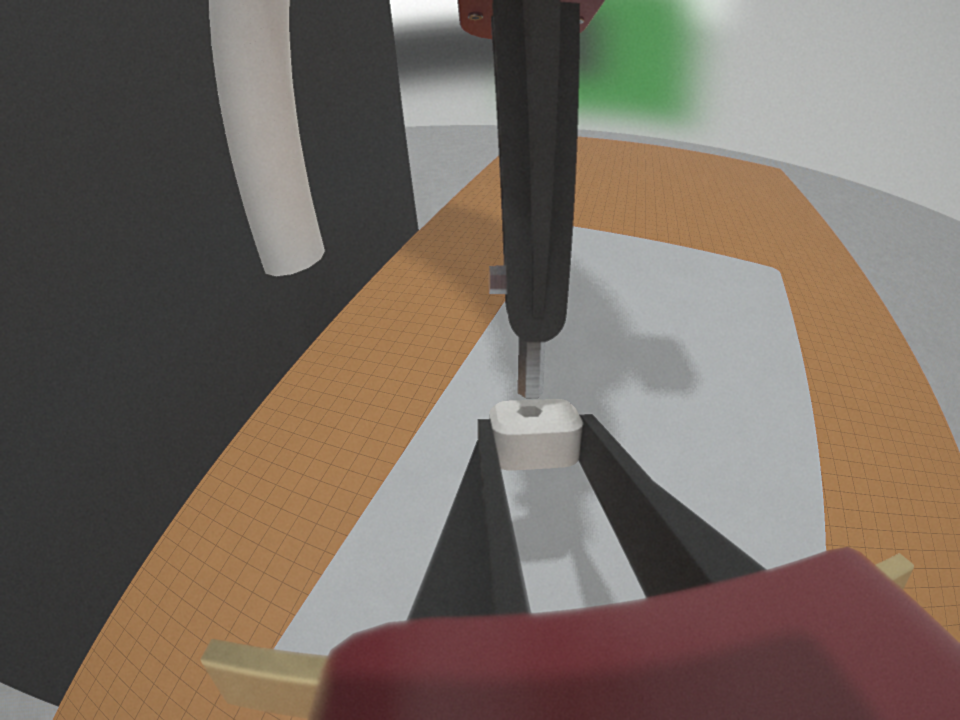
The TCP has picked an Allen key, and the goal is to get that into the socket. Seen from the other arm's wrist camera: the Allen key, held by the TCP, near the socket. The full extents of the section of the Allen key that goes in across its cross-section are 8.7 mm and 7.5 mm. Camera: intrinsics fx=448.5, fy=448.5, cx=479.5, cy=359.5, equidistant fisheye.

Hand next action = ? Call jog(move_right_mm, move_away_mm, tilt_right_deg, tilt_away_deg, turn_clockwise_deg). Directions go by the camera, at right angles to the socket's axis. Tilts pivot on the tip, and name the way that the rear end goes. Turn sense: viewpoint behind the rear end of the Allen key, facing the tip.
jog(0.0, 0.1, 0, 0, 0)
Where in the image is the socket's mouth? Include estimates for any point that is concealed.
(529, 411)
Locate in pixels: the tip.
(530, 394)
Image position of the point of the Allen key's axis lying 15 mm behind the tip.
(531, 351)
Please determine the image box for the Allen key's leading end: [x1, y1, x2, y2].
[519, 390, 541, 398]
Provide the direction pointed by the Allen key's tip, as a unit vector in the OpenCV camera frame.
[0.01, 0.93, 0.36]
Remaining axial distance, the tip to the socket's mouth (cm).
0.64 cm
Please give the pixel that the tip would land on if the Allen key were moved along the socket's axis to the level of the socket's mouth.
(529, 411)
